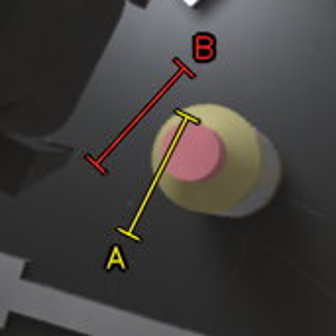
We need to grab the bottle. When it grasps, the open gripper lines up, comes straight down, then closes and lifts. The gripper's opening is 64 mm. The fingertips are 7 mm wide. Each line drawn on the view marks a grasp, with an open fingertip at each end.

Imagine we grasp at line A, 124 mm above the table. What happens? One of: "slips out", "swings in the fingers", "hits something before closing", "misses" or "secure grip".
slips out
